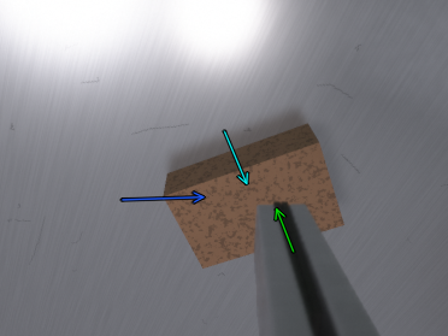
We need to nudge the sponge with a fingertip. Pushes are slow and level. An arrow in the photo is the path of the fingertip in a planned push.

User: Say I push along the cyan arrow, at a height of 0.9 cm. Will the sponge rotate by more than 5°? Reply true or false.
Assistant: false
